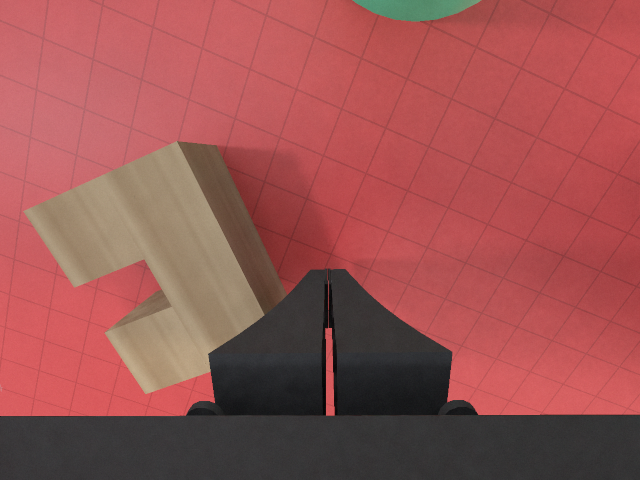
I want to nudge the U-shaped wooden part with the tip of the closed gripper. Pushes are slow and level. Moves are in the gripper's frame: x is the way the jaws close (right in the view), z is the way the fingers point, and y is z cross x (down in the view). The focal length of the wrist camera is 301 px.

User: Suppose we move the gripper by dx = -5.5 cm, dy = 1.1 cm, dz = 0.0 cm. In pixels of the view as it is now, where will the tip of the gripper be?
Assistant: [196, 314]

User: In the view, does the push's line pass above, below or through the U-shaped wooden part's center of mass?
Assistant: Below it

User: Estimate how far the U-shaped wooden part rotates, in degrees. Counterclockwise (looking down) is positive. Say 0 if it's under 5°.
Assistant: -40

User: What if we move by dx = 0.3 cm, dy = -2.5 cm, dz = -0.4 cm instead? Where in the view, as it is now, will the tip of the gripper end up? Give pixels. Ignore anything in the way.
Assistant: [335, 230]

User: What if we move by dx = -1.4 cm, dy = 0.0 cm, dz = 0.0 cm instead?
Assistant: [293, 289]

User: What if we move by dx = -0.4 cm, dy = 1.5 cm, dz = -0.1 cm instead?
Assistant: [318, 323]

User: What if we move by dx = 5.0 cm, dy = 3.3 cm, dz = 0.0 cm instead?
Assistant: [445, 357]
